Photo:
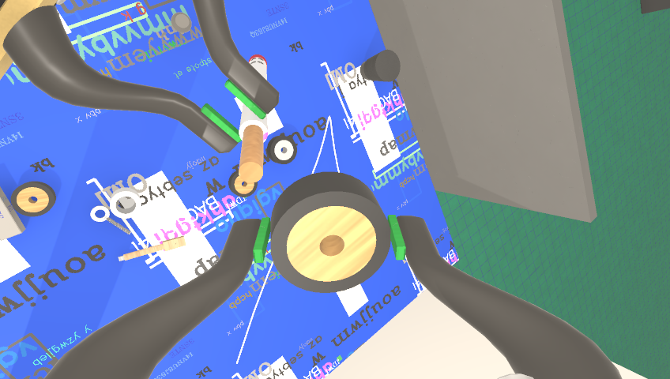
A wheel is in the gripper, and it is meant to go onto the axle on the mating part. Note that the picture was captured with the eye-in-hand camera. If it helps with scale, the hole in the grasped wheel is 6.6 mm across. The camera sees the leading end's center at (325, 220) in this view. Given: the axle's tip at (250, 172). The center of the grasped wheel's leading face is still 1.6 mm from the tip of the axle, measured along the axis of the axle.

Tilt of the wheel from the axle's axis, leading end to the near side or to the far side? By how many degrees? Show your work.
If it were straight, the wheel would be seen about 38° from end-on
It's seen about 32° from end-on
Its back end leans 38 - 32 = 6° to the near side, so its leading end points to the far side
Answer: 6 deg to the far side
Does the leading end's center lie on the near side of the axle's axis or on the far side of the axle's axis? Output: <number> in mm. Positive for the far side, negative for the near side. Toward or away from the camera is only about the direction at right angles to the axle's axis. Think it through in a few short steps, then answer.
Leading end at (325, 220), axle at (250, 172)
Gap along the axis ≈ 1.6 mm
Pushed straight on, it lands at (325, 217)
Its miss has a component of 51.9 px to the far side
Scale that way ≈ 3.0 px/mm
Offset = 51.9 / 3.0 = 17.3 mm
Answer: 17.3
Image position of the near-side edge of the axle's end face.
(249, 161)
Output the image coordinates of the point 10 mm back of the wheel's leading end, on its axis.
(330, 239)
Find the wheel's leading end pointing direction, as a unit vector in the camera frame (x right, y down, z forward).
[-0.15, -0.44, 0.89]
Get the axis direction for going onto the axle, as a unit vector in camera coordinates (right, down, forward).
[-0.16, -0.53, 0.83]
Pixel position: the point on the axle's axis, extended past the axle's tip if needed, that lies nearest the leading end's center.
(250, 175)
